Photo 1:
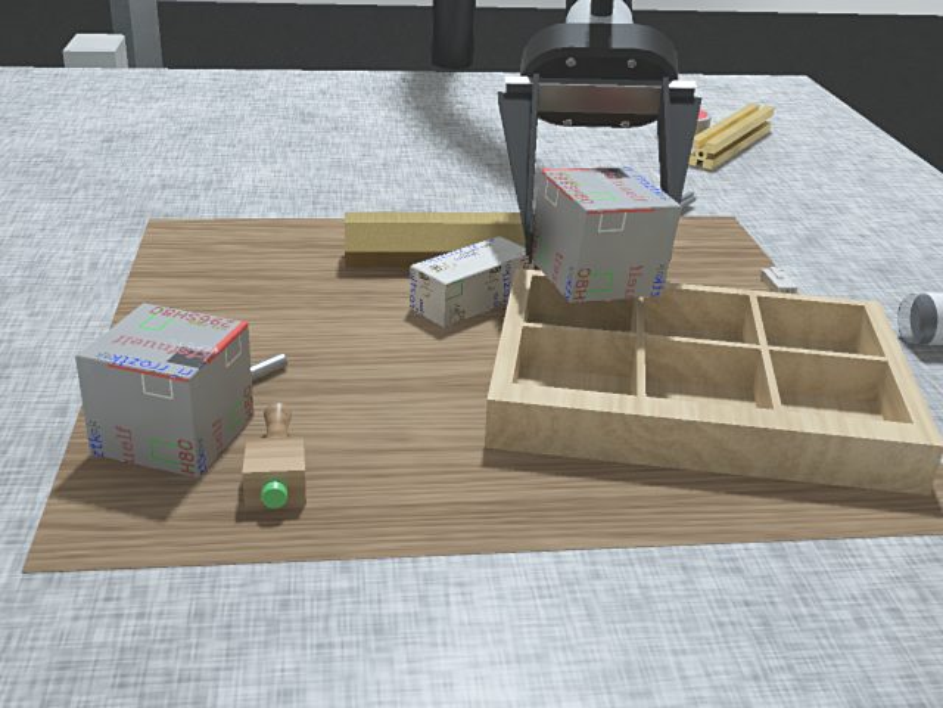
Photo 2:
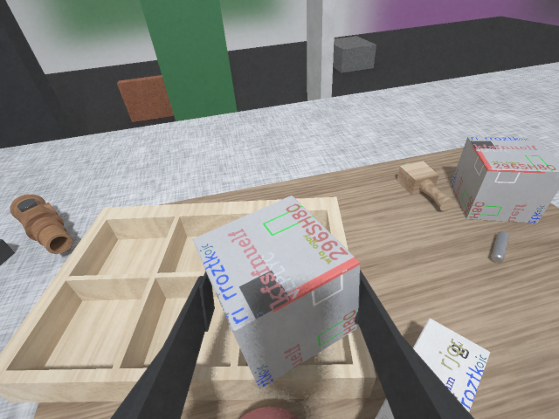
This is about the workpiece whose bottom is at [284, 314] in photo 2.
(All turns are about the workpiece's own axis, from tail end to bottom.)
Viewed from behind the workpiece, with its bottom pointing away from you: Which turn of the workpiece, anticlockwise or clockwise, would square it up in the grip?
clockwise

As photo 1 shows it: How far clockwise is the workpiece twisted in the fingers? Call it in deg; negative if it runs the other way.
-25.7

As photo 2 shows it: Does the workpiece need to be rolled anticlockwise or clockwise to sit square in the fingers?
clockwise

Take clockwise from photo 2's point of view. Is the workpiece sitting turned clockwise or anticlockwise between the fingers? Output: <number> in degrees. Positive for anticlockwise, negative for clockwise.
25.7
